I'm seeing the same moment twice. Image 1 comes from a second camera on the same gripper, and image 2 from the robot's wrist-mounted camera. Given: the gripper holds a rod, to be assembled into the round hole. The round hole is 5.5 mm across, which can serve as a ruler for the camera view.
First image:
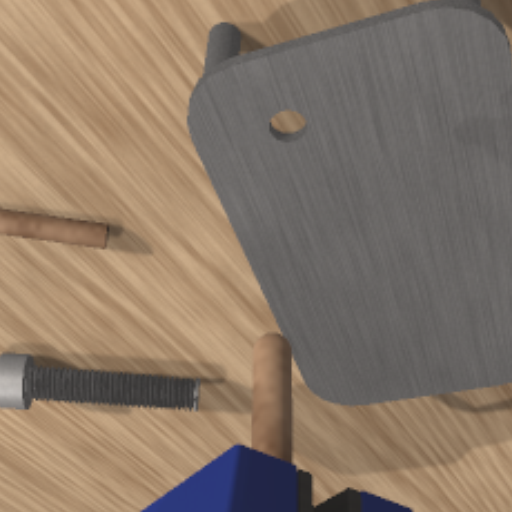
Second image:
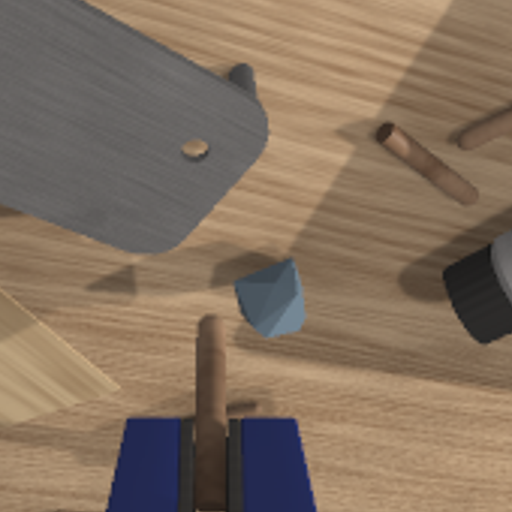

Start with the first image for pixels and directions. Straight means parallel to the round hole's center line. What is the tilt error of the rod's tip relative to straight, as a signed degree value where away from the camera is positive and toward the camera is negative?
-3°
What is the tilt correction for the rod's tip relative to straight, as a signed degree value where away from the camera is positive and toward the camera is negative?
+3°
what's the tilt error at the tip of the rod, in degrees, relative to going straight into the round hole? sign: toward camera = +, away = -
+3°
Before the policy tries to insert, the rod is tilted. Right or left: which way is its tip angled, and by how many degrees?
Left, 3 degrees
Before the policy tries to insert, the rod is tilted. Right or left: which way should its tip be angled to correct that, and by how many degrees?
Right, 3 degrees
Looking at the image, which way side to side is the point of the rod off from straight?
Left
